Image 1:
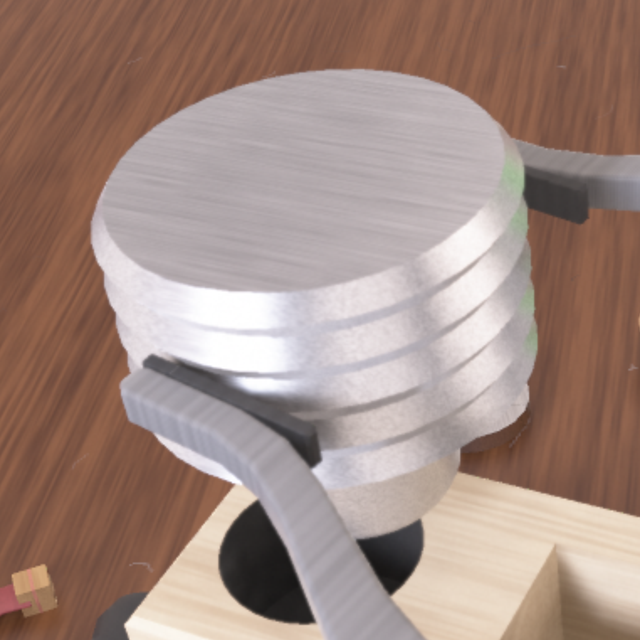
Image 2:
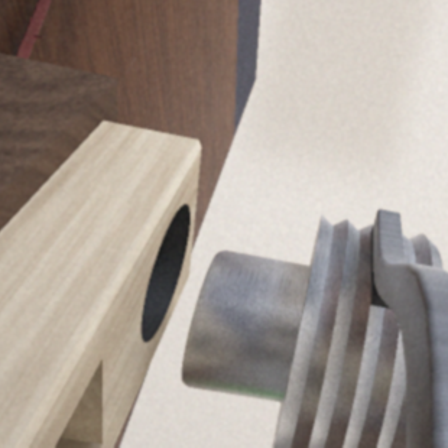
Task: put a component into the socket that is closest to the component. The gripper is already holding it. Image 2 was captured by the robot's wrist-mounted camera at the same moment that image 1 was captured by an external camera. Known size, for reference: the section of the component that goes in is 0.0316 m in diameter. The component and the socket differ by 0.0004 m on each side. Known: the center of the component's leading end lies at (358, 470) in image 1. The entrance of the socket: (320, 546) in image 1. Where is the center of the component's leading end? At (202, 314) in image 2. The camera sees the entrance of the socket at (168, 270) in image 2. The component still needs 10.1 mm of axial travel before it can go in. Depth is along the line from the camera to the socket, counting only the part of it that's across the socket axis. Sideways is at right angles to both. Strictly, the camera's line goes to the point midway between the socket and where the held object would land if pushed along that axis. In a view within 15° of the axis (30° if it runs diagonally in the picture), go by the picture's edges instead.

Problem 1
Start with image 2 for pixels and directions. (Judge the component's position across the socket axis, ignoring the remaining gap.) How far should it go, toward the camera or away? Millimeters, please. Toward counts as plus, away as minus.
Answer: +3.6 mm
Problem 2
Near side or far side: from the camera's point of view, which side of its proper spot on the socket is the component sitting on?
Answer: Far side
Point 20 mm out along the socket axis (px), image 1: (300, 450)
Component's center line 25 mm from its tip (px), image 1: (334, 342)
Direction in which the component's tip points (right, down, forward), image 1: [0.12, 0.73, 0.67]
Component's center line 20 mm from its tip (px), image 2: (284, 328)
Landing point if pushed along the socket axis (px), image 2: (160, 307)
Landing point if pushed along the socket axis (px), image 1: (367, 517)
